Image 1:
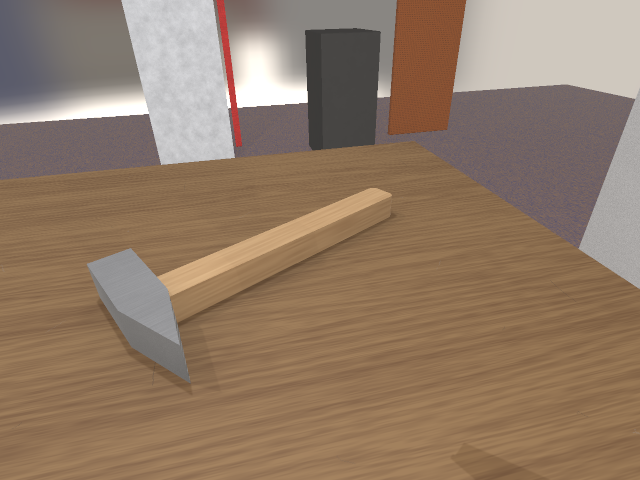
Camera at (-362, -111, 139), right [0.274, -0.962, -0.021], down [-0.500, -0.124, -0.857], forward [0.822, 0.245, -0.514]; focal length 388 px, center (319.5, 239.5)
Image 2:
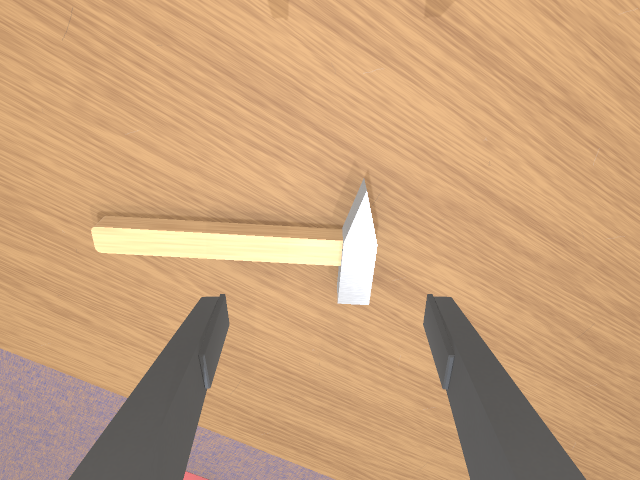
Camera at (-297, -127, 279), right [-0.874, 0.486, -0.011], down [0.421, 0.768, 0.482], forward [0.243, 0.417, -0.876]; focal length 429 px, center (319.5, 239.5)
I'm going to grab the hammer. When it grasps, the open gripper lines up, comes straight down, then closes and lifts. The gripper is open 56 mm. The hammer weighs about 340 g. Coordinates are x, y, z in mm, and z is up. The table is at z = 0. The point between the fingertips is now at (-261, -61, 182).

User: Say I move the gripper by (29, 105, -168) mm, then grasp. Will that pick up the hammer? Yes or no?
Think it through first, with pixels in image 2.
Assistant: Open fingertips: (321, 281) and (396, 281)
Their height above the table: 13 mm
Way in: clear.
The fingers overlap it by 10 mm from their tips.
Width at the pads: 22 mm
Once gripped, the pads press on it head-on.
Weight: about 340 g
Center of mass: (341, 252), 26 mm horizontally from the middle of where it's gripped
The pads can hold that.
Answer: Yes
